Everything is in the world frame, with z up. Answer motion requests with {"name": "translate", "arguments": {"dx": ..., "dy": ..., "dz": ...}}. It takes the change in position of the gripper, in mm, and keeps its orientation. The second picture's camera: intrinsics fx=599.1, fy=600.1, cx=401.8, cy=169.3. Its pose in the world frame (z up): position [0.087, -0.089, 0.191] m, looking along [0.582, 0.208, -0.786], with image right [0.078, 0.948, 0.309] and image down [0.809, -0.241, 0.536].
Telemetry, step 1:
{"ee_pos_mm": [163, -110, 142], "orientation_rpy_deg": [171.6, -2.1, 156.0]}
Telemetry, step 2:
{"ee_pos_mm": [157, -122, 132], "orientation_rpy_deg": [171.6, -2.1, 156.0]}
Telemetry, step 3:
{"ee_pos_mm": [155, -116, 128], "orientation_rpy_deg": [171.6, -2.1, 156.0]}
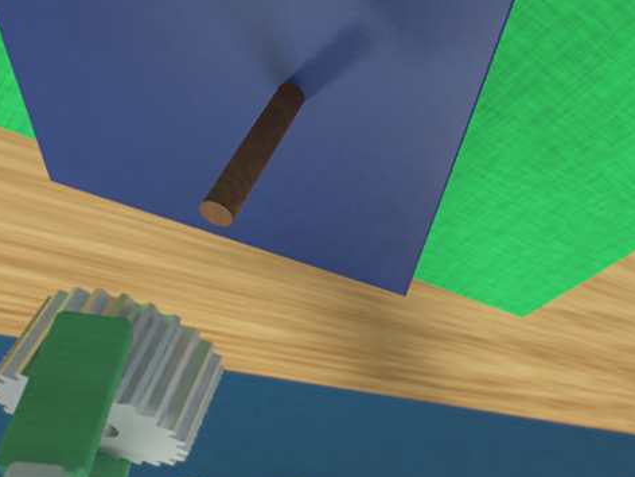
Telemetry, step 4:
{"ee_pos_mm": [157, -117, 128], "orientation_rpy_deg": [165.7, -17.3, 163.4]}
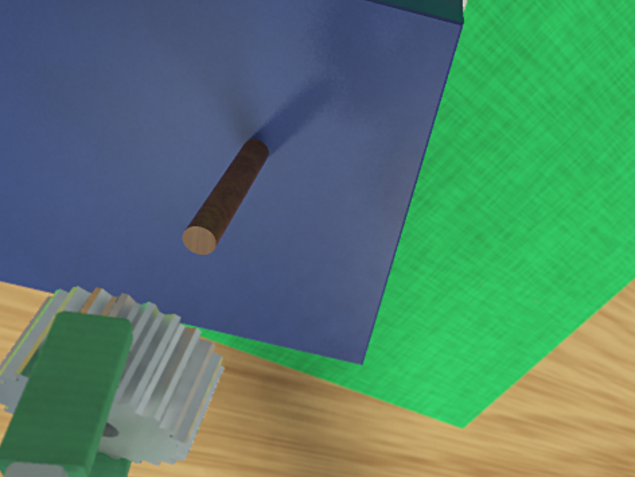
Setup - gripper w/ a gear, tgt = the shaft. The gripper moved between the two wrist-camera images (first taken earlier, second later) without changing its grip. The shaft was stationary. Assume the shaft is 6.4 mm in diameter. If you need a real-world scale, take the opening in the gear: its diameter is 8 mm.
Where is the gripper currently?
[157, -117, 128]

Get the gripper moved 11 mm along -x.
{"name": "translate", "arguments": {"dx": -11, "dy": 0, "dz": 0}}

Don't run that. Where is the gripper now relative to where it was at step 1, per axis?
[-6, -7, -14]
